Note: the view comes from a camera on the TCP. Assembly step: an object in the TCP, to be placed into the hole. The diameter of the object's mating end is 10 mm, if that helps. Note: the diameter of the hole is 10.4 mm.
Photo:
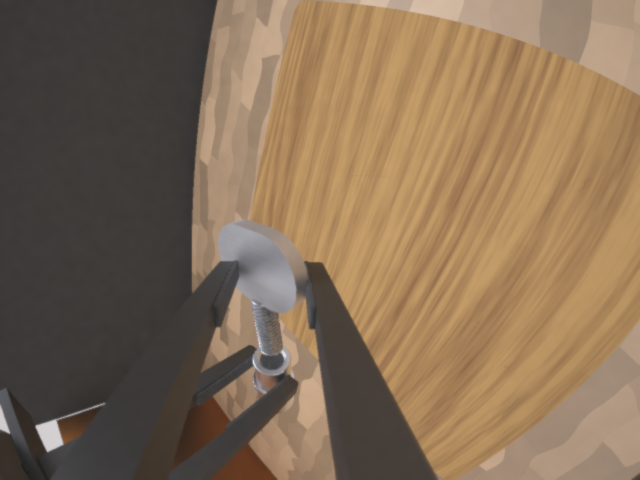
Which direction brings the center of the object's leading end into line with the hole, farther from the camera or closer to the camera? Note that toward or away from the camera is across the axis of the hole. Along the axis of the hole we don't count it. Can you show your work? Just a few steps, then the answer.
Leading end at x=271, y=348, hole at x=271, y=358
Gap along the axis ≈ 5.0 mm
Pushed straight in, it lands at x=272, y=354
Its miss has a component of 3.8 px farther from the camera
Scale that way ≈ 1.99 px/mm
Offset = 3.8 / 1.99 = 1.9 mm
Final answer: Closer
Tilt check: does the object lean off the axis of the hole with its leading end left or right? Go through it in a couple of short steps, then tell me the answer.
Leading end at x=271, y=348
50 mm back along its center line: x=255, y=239
If it were straight, that would be at x=265, y=262
The difference has a component of 9.3 px left
At about 3.09 px/mm, that's 9.3 / 3.09 = 3.0 mm
Its rear end leans asin(3.0 / 50) = 3° that way, so its leading end points right
Final answer: Right
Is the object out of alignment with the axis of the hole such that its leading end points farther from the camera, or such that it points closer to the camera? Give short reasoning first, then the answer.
If it were straight, the object would be seen about 31° from end-on
It's seen about 47° from end-on
Its rear end leans 47 - 31 = 16° farther from the camera, so its leading end points closer to the camera
Final answer: Closer
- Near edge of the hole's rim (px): x=272, y=368
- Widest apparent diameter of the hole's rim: 24 px
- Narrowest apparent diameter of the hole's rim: 21 px
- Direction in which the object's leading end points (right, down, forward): [0.04, 0.91, 0.41]
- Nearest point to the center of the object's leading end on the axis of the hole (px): x=271, y=352
